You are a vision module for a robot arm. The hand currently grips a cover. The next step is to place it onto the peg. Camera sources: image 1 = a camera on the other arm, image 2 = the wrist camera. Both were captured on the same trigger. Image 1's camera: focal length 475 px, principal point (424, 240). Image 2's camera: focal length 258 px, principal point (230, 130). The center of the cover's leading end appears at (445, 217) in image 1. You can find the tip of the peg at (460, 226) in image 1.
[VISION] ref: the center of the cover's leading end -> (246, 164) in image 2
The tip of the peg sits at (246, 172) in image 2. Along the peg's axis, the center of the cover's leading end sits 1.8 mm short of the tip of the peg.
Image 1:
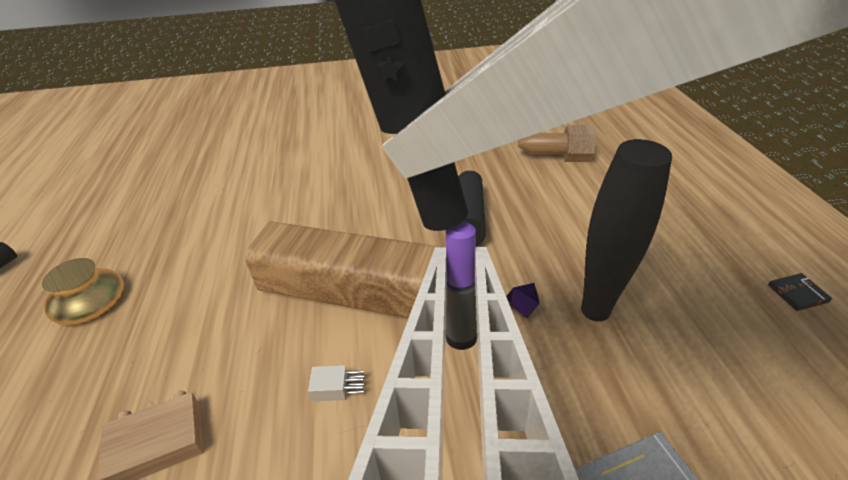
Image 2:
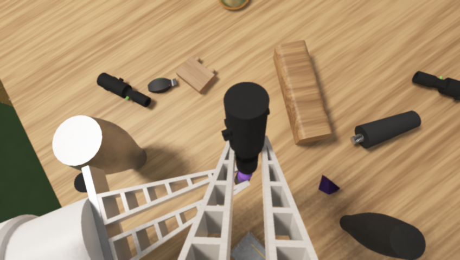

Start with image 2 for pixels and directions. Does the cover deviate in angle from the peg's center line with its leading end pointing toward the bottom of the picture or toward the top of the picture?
down
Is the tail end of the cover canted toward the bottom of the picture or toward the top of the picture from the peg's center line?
up
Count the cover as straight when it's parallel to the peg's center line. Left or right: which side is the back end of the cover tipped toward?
Left
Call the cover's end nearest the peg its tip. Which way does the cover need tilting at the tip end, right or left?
Left
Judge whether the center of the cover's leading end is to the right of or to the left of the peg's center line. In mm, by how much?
right, 0.6 mm
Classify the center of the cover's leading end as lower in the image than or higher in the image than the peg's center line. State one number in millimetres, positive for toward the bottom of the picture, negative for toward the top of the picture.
-5.6
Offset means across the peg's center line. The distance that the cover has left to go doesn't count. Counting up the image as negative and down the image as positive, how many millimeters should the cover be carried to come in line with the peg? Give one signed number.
+5.6 mm
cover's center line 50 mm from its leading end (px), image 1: (399, 70)
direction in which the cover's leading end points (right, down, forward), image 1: [0.28, 0.79, 0.54]
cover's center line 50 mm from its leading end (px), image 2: (246, 130)
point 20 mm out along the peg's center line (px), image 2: (248, 168)
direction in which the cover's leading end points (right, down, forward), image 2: [0.06, 0.49, 0.87]
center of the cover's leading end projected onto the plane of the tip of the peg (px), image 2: (246, 164)
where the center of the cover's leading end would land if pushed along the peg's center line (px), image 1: (445, 222)
